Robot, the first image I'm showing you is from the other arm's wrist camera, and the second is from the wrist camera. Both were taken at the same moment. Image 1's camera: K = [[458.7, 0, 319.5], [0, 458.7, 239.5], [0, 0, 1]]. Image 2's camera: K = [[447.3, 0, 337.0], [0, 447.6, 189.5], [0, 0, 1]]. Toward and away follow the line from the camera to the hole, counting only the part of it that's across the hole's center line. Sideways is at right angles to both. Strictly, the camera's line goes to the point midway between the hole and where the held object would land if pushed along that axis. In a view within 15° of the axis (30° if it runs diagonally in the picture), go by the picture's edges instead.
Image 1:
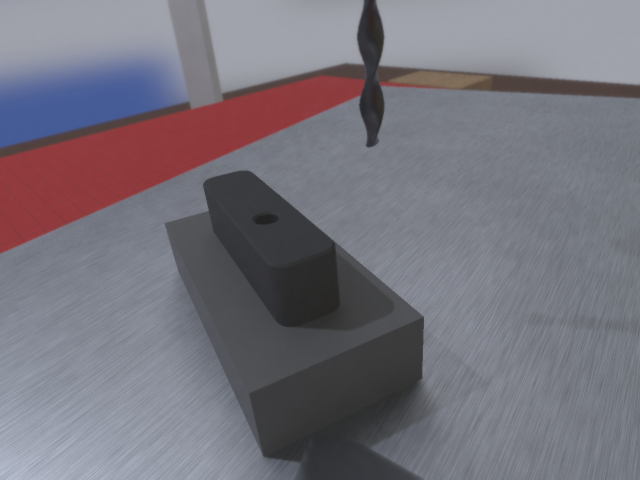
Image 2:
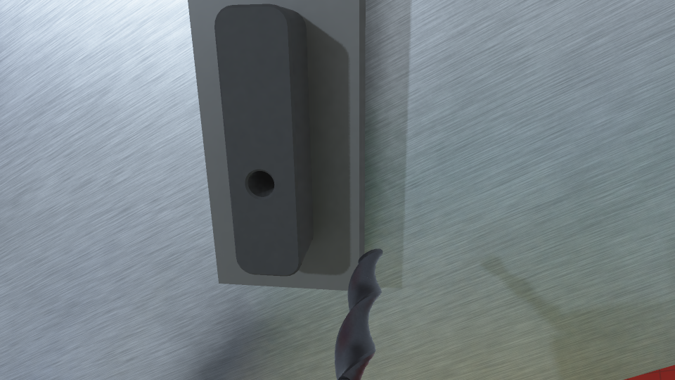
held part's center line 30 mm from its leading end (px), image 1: (370, 44)
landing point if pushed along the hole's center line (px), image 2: (374, 226)
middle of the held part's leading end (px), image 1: (372, 143)
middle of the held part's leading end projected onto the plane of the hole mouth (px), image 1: (374, 202)
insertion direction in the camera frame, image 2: [0.13, -0.31, 0.94]
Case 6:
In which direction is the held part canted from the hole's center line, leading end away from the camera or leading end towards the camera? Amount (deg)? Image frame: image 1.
away, 3 degrees
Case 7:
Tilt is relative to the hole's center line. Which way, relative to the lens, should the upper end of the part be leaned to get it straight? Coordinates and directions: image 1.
Away from the lens
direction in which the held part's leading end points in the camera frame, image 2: [0.15, -0.36, 0.92]
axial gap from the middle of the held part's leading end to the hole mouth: 22 mm
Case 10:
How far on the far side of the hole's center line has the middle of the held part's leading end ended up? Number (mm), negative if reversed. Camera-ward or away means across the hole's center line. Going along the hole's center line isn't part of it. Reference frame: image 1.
+4
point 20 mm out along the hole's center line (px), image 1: (257, 162)
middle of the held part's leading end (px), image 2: (370, 257)
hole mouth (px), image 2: (260, 184)
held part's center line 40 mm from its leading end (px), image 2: (352, 366)
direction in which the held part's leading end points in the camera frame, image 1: [0.08, 0.84, 0.54]
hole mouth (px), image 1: (266, 217)
